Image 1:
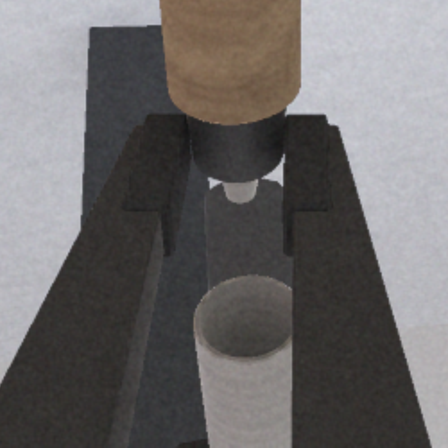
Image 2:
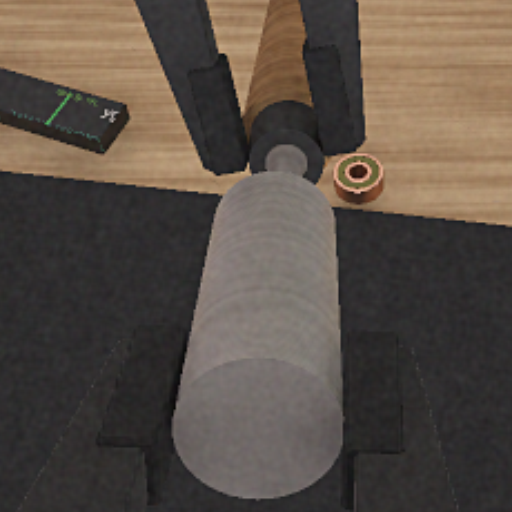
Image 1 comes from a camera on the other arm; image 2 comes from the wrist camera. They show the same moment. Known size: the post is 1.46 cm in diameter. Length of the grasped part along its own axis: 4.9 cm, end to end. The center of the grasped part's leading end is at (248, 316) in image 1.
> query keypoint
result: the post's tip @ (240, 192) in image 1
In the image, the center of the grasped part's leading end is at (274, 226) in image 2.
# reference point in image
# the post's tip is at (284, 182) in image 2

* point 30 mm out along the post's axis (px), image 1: (247, 326)
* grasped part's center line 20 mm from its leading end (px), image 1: (255, 397)
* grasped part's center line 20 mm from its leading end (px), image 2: (269, 293)
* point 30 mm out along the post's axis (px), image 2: (273, 273)
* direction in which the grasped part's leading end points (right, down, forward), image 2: [-0.05, -0.39, 0.92]
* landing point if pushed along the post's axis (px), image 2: (282, 162)
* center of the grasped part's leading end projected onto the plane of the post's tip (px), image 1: (243, 210)
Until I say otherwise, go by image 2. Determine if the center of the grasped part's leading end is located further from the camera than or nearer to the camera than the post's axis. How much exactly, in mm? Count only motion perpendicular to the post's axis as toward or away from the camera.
3.8 mm nearer
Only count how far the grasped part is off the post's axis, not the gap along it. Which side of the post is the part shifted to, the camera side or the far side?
The camera side, 3.8 mm.
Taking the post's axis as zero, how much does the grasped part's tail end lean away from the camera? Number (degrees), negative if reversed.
-2
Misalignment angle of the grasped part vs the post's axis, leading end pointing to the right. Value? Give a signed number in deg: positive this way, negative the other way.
-1
